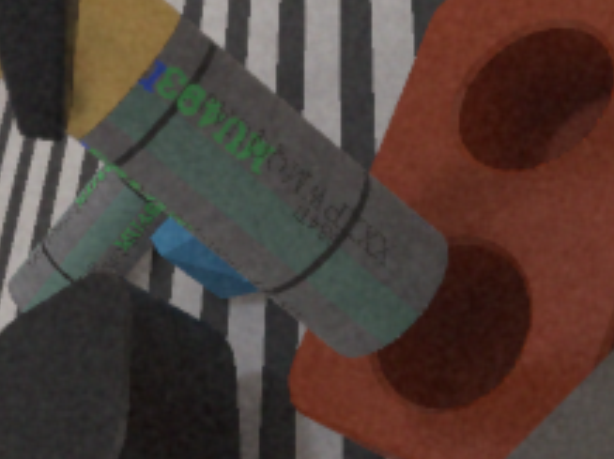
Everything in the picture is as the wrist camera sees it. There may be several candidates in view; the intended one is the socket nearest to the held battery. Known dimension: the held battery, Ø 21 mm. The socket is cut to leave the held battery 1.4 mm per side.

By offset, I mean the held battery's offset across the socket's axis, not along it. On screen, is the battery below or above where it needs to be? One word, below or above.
below

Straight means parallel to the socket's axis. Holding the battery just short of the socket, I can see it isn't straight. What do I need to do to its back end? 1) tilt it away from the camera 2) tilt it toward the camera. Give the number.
2

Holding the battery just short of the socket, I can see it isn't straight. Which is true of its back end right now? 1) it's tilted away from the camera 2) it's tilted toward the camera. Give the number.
1

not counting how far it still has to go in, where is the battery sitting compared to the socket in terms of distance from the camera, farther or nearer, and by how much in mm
farther, 1.3 mm

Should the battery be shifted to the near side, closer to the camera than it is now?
Yes

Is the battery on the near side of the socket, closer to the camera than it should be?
No

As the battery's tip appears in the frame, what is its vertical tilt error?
Tip tilted down

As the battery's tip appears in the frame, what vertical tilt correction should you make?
Tip tilted up

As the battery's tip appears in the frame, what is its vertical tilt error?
Tip tilted down
